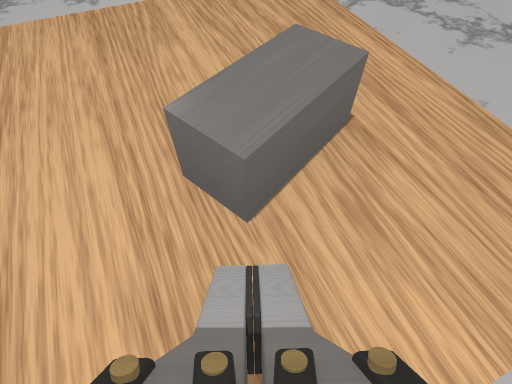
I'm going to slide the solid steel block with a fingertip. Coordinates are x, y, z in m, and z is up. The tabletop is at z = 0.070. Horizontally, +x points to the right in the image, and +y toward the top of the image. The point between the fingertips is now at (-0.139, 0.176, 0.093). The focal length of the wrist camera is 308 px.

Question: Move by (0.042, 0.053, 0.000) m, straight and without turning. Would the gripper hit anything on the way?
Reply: No.
